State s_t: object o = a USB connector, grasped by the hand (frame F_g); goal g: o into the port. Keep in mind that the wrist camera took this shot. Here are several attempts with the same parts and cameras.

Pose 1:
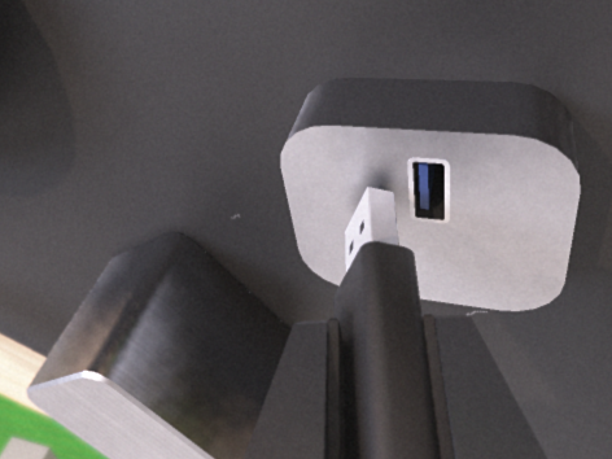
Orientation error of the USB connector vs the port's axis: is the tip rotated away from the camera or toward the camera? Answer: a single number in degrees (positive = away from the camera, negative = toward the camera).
-1.8
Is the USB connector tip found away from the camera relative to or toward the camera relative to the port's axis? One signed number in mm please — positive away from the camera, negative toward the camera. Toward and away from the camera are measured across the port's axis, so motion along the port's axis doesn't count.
5.6
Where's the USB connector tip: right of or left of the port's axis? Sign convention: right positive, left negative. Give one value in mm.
-8.8
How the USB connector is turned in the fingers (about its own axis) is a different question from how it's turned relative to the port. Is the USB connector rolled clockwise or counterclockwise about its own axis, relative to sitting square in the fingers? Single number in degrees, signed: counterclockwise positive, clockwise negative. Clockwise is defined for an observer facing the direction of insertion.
-23.7

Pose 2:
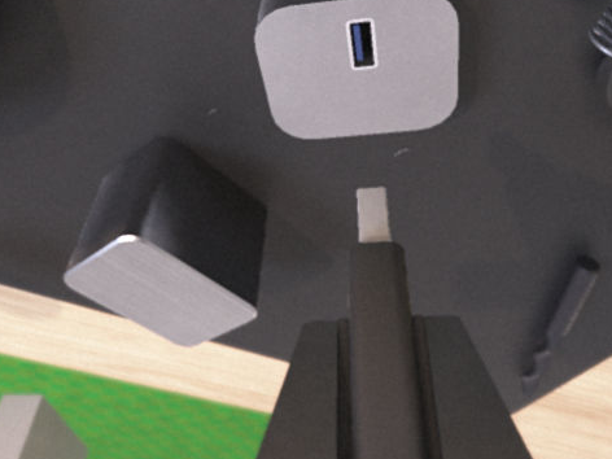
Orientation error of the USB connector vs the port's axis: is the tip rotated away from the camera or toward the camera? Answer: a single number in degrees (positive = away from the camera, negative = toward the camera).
0.0
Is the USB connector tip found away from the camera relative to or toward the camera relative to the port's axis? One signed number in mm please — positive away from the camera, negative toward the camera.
0.0
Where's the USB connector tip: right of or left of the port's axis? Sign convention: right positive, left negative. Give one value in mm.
0.0
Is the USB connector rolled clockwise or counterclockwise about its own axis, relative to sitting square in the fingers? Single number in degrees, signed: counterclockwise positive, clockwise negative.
0.0

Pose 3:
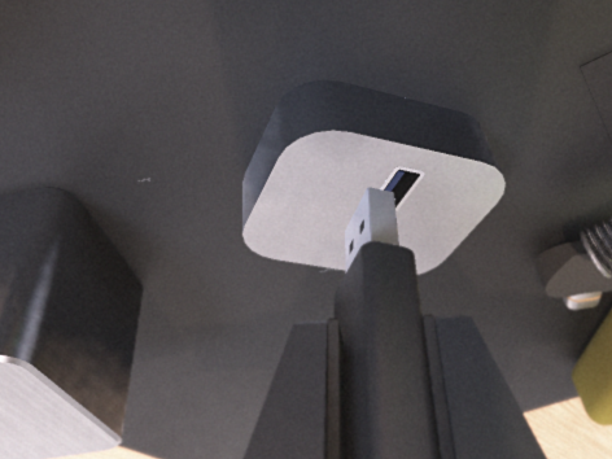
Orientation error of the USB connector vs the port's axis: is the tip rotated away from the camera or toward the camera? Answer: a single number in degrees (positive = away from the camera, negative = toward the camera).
4.0
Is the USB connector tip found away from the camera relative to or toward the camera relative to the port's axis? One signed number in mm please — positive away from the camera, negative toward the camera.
-11.4
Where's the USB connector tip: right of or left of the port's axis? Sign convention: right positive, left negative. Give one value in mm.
-5.3
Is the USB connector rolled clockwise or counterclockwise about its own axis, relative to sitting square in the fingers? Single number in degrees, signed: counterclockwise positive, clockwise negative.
-24.1

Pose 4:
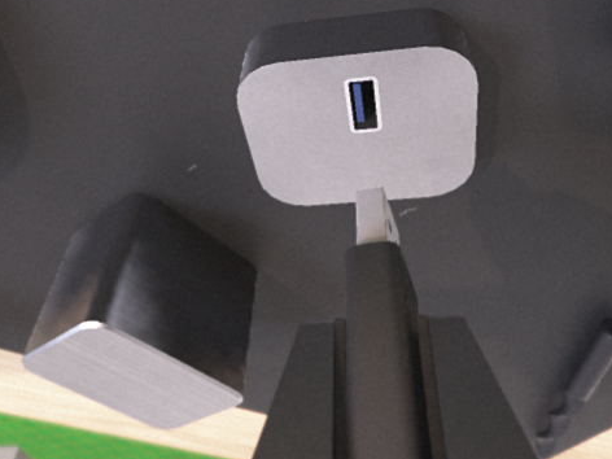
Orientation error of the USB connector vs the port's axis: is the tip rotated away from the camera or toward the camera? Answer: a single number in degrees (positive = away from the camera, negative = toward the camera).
0.2
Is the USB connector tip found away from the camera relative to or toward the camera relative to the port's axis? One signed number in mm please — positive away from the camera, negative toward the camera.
2.5
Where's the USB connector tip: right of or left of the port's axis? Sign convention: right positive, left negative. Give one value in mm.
1.1
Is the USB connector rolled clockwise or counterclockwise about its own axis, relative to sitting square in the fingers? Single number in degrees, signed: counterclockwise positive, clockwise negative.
8.7
